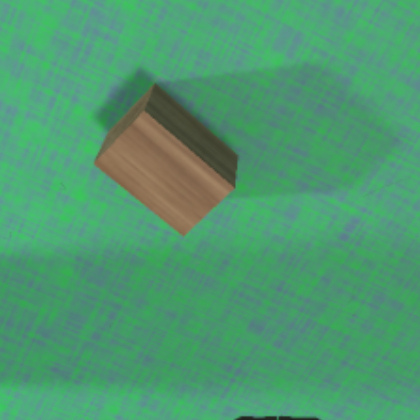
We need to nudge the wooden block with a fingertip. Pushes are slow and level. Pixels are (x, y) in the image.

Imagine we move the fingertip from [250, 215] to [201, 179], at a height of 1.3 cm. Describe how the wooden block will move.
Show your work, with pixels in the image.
In the image, it goes mostly left.
The center of mass is at [169, 159].
The push's line passes through the center of mass.
Pushing left, through the center of mass, slides it with almost no turn.
Answer: It slides along with almost no turn.
